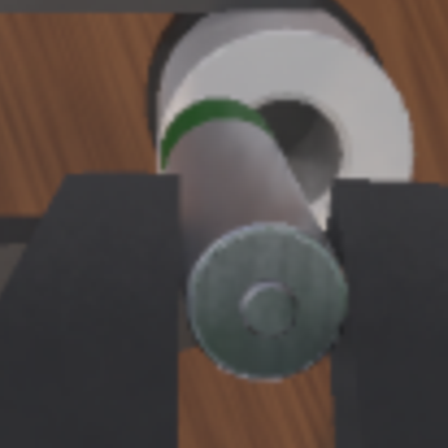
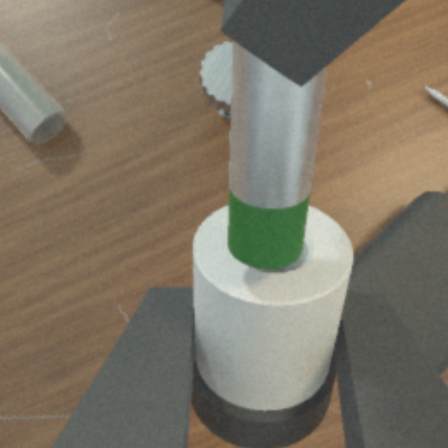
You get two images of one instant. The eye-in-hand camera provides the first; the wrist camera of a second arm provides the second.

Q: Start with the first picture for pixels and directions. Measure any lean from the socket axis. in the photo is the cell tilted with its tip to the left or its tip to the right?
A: left

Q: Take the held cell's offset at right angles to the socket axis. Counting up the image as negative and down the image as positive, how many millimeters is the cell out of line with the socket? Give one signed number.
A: -1.8 mm

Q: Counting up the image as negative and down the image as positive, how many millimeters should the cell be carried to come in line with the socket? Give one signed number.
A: +1.8 mm

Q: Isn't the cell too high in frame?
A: Yes

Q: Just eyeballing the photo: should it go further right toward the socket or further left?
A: It should go further right.

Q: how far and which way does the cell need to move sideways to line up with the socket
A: 6.9 mm right
